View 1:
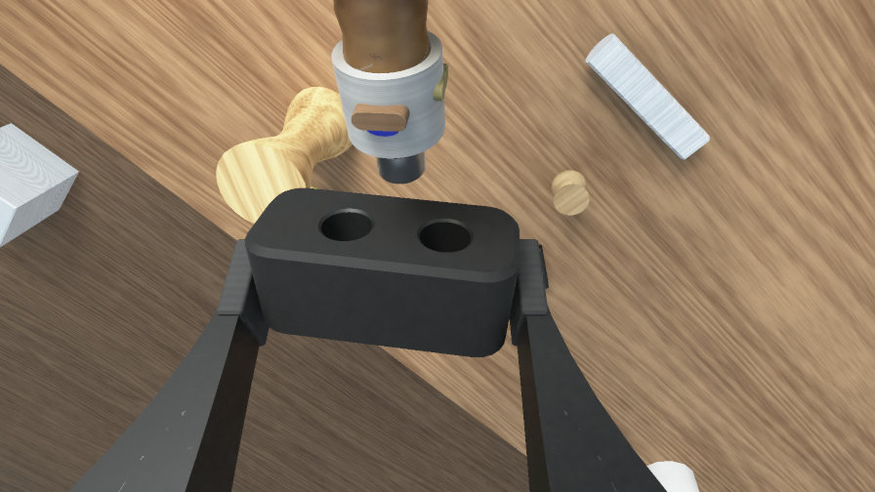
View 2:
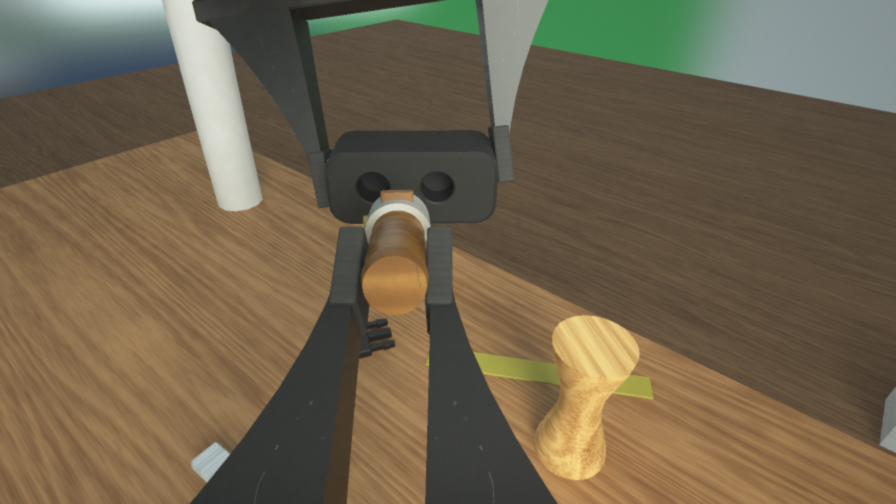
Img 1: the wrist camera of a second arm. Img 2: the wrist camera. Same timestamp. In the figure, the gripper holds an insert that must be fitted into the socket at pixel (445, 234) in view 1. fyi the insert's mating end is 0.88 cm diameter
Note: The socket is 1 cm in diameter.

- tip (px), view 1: [401, 168]
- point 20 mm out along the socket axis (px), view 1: [451, 139]
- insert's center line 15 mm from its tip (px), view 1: [392, 95]
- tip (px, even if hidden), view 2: [399, 212]
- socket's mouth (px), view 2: [373, 188]
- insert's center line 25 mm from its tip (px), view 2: [397, 239]
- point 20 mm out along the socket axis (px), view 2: [365, 219]
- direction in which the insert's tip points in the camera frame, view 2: [-0.07, -0.33, 0.94]
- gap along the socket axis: 13 mm
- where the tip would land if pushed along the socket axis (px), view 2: [402, 193]
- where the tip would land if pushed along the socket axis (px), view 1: [402, 224]

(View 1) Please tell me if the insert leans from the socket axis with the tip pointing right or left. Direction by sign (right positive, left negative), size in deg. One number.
5

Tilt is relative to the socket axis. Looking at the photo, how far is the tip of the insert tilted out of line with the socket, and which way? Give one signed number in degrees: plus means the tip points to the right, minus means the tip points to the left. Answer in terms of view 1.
5°

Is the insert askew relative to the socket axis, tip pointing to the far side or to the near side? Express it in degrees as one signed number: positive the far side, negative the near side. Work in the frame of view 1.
11

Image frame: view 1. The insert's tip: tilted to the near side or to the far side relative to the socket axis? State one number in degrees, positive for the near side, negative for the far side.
-11

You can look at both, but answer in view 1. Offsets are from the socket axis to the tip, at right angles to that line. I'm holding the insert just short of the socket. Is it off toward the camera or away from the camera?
It's off away from the camera.

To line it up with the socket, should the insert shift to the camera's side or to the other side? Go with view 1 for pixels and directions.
the camera's side

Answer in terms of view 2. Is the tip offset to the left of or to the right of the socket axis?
right

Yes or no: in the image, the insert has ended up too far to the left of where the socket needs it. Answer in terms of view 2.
No
